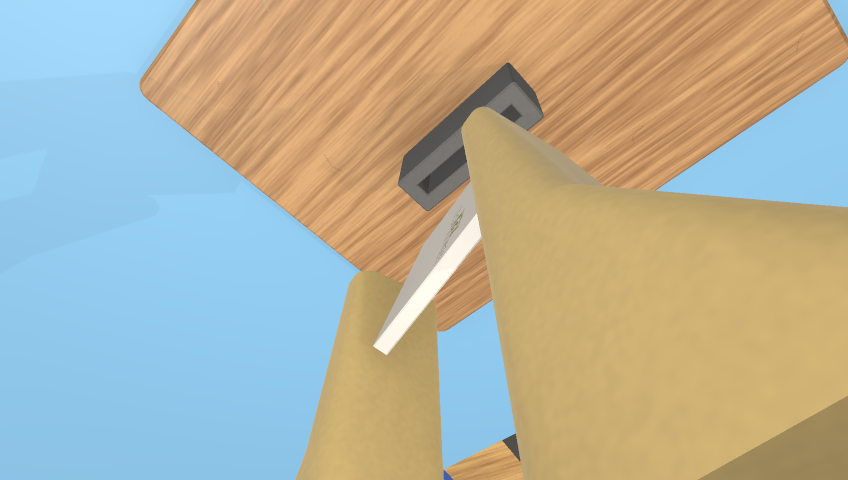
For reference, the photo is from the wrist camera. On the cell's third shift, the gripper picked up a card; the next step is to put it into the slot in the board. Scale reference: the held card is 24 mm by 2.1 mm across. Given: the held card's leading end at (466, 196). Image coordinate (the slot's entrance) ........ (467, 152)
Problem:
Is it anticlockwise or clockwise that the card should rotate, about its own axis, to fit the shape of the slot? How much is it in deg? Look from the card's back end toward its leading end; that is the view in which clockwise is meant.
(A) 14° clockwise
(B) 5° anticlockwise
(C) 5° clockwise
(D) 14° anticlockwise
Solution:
A
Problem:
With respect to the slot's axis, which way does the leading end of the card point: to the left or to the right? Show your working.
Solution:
Leading end at (466, 196)
30 mm back along its center line: (434, 277)
If it were straight, that would be at (469, 314)
The difference has a component of 33.1 px to the left
At about 8.35 px/mm, that's 33.1 / 8.35 = 4.0 mm
Its back end leans asin(4.0 / 30) = 8° that way, so its leading end points to the right
Final answer: Right
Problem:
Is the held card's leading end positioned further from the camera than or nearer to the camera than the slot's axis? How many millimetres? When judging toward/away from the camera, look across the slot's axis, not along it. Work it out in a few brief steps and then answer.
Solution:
Leading end at (466, 196), slot at (467, 152)
Gap along the axis ≈ 18.7 mm
Pushed straight in, it lands at (465, 151)
Its miss has a component of 1.2 px nearer to the camera
Scale that way ≈ 4.66 px/mm
Offset = 1.2 / 4.66 = 0.3 mm
Final answer: 0.3 mm nearer
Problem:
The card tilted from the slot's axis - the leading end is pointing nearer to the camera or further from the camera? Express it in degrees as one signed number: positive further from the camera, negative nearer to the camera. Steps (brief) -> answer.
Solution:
If it were straight, the card would be seen about 29° from end-on
It's seen about 20° from end-on
Its back end leans 29 - 20 = 9° nearer to the camera, so its leading end points further from the camera
Final answer: 9
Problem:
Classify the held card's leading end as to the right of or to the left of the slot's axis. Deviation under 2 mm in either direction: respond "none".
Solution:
none
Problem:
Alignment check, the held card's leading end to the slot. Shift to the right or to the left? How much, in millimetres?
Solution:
0.3 mm right
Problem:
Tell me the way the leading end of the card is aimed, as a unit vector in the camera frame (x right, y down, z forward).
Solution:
[0.20, -0.39, 0.90]
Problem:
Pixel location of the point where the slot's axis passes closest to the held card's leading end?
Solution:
(468, 197)
